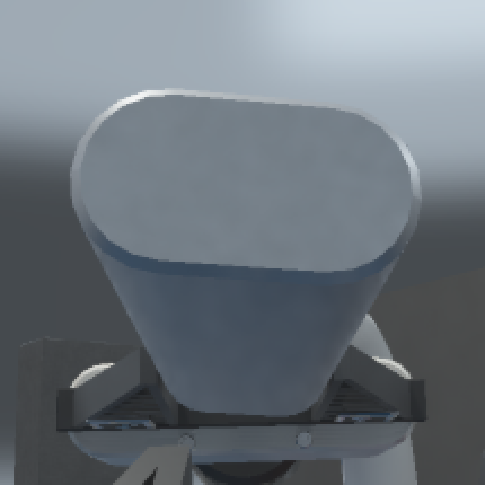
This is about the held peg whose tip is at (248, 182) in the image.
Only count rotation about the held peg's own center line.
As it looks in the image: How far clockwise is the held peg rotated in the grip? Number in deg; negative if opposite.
+5
